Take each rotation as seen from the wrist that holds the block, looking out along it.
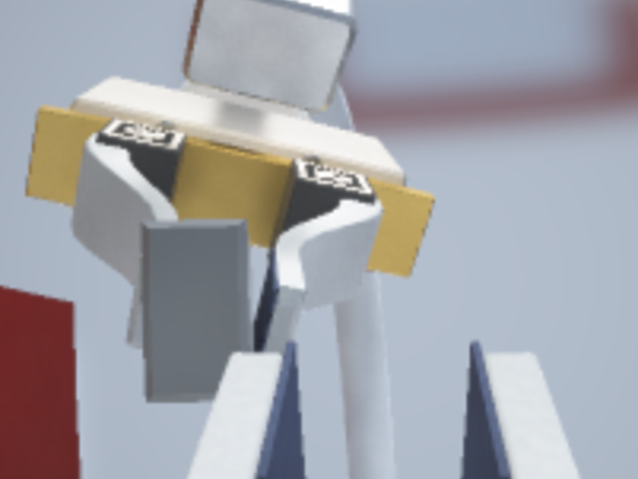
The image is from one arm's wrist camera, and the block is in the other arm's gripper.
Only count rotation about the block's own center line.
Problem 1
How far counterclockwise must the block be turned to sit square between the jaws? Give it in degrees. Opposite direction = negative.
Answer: 13
